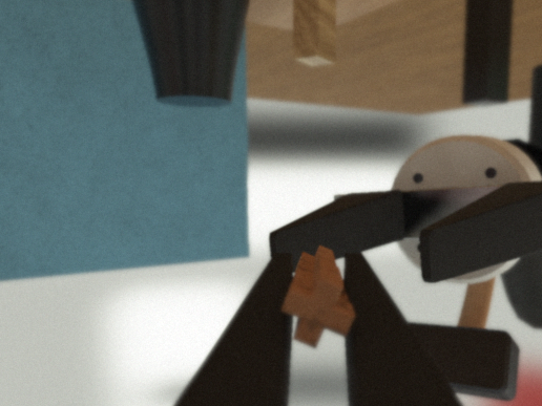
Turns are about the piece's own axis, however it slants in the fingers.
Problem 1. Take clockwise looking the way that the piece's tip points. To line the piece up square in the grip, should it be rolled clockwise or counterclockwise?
counterclockwise
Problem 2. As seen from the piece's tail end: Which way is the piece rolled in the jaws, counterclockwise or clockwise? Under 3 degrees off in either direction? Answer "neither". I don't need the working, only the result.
clockwise
